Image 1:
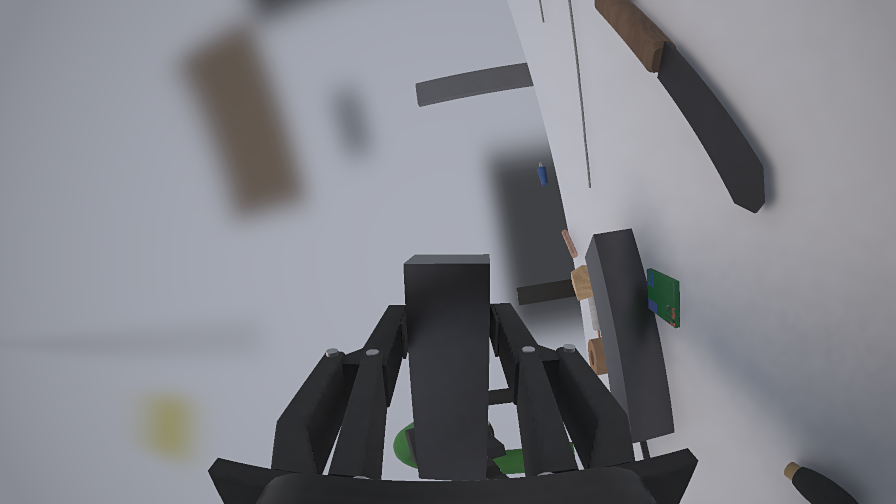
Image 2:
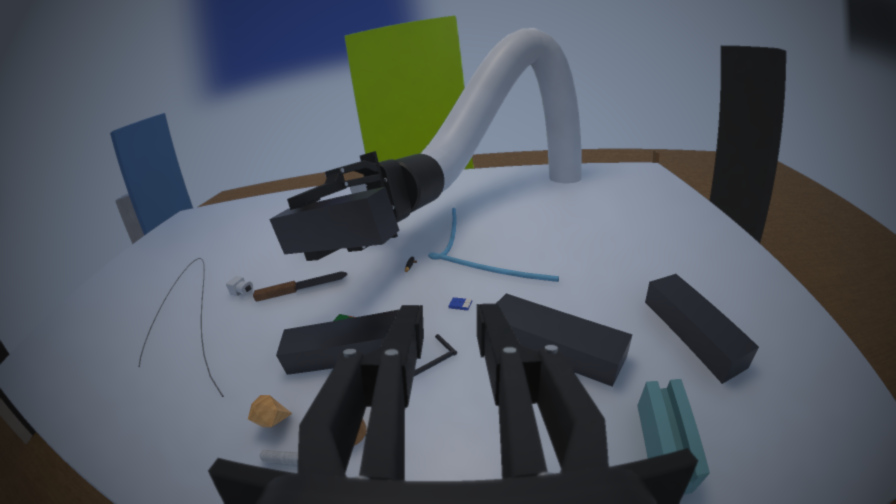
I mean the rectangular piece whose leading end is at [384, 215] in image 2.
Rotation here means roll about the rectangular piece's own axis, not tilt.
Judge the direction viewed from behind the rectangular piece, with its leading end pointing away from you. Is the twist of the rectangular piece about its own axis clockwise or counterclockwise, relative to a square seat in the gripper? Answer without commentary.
Clockwise
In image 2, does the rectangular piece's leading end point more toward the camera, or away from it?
Toward
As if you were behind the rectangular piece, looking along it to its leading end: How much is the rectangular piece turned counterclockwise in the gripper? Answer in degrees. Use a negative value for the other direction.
-6
